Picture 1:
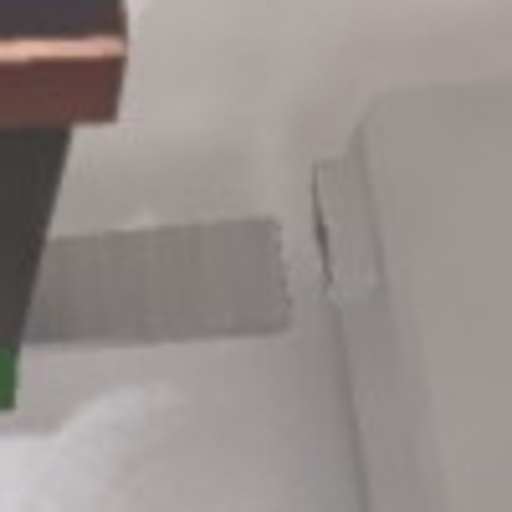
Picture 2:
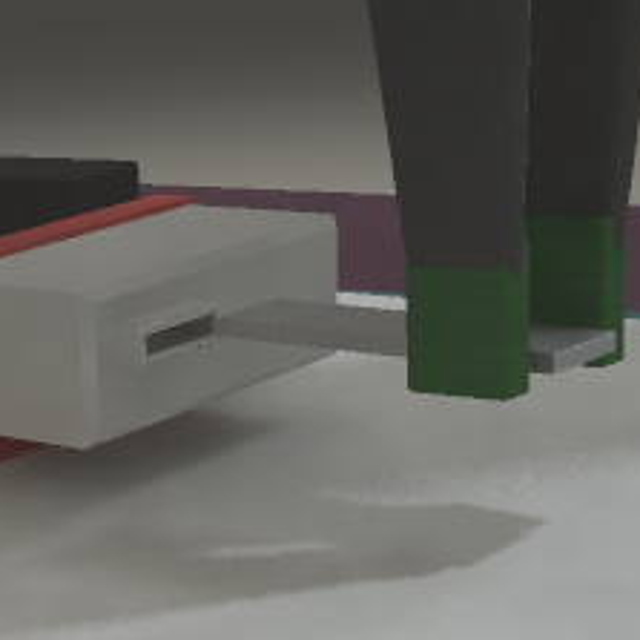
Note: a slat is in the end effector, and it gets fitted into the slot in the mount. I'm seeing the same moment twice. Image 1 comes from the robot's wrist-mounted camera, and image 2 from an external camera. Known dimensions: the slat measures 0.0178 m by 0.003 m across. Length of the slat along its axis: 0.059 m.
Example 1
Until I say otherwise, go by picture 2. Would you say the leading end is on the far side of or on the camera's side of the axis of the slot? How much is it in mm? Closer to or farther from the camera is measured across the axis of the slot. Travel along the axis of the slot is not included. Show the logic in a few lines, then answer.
Picture 2: leading end at (245, 316), slot at (180, 334)
Picture 1: leading end at (282, 273), slot at (321, 232)
Let g be the gap along the axis, d the offset away from picture 2's camera, and s the offset downward in picture 2
s ≈ -3.9 mm
In picture 2 it looks 9.9 mm out along the axis: 0.8 g + 0.6 d = 9.9
In picture 1 it looks 5.2 mm across the axis (down is positive): 0.94 d + 0.34 s = 5.2
Solving: g = 7.2 mm, d = 6.9 mm
Answer: Far side, 6.9 mm
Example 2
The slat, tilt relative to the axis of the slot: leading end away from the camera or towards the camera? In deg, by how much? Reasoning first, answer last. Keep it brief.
If it were straight, the slat would be seen about 55° from end-on
It's seen about 55° from end-on
Its tail end leans 55 - 55 = 0°
Answer: 0°
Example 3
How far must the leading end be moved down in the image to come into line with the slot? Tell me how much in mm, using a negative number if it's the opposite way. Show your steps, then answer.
Leading end at (245, 316), slot at (180, 334)
Gap along the axis ≈ 7.2 mm
Pushed straight in, it lands at (209, 312)
Its miss has a component of 24.5 px up in the image
Scale that way ≈ 6.21 px/mm
Offset = 24.5 / 6.21 = 3.9 mm
Answer: 3.9
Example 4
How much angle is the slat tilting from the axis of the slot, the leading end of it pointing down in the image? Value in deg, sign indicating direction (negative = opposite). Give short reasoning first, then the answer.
Leading end at (245, 316)
50 mm back along its center line: (529, 346)
If it were straight, that would be at (529, 346)
The difference has a component of 0.0 px up in the image
At about 6.95 px/mm, that's 0.0 / 6.95 = 0.0 mm
Its tail end leans asin(0.0 / 50) = 0° that way
Answer: 0
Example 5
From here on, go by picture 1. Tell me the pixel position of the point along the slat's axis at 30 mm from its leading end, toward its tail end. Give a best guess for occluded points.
(79, 292)
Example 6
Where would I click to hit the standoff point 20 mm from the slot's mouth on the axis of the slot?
(187, 245)
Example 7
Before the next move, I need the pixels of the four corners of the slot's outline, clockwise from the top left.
(315, 174), (332, 278), (326, 292), (310, 189)
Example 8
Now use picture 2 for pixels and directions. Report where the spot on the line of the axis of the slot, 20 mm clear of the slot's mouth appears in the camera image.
(284, 346)
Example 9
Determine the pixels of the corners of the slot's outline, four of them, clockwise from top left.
(145, 335), (214, 312), (215, 333), (146, 357)
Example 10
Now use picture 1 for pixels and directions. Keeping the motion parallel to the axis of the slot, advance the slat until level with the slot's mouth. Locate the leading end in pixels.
(331, 269)
